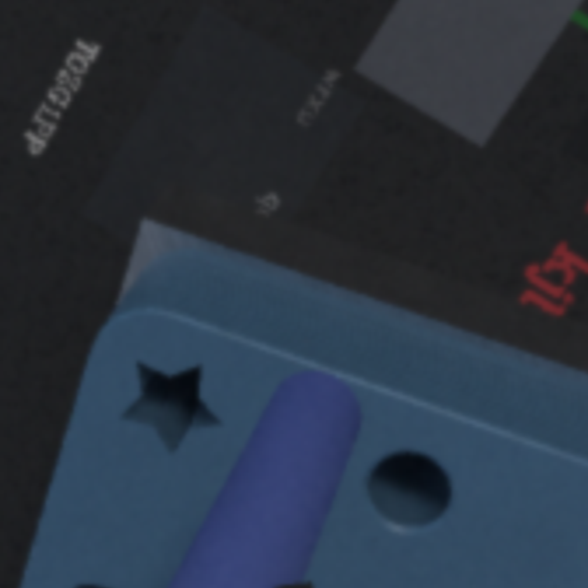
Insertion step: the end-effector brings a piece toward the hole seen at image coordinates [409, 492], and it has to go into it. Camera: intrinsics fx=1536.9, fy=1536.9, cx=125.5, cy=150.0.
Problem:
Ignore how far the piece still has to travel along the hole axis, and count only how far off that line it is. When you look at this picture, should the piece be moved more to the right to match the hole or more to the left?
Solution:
right
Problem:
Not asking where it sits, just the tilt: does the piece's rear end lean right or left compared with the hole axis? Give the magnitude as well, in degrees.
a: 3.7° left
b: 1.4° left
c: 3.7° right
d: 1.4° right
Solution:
a
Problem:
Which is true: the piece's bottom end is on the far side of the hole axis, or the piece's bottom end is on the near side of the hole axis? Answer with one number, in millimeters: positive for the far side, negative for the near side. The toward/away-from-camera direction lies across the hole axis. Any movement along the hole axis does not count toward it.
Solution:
-30
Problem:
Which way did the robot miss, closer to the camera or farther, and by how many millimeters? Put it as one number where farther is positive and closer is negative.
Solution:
-30 mm
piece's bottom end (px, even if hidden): (316, 411)
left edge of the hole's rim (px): (368, 483)
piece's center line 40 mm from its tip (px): (254, 547)
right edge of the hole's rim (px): (450, 501)
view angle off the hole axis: 26.9°
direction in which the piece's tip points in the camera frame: [0.29, -0.21, 0.93]
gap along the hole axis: 42 mm
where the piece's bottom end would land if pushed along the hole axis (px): (346, 302)
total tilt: 4.0°
